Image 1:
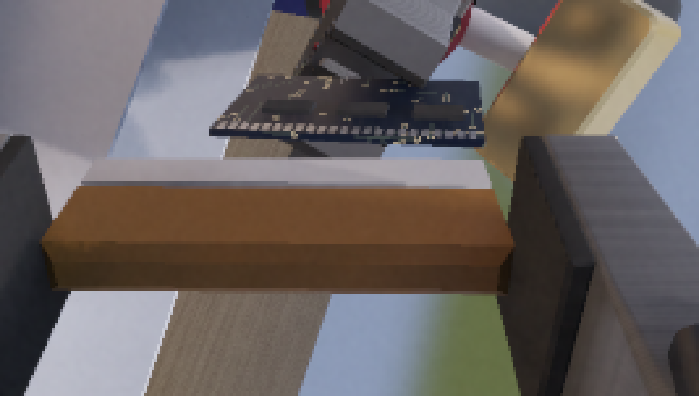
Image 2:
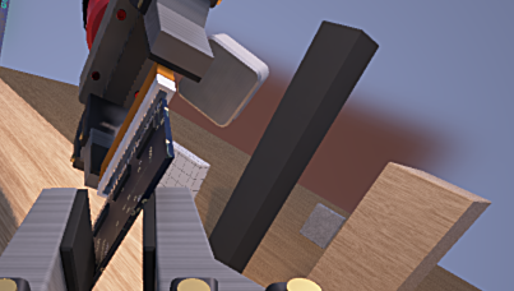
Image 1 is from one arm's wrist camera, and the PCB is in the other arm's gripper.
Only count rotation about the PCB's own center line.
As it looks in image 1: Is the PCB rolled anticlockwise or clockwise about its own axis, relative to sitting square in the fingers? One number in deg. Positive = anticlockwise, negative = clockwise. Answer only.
29
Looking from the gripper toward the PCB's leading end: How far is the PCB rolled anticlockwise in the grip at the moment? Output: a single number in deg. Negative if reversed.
-29
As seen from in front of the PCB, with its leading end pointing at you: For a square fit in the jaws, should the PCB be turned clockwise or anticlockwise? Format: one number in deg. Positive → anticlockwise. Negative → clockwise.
-29
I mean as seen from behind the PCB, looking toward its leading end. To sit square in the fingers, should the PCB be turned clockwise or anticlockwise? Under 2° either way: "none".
anticlockwise
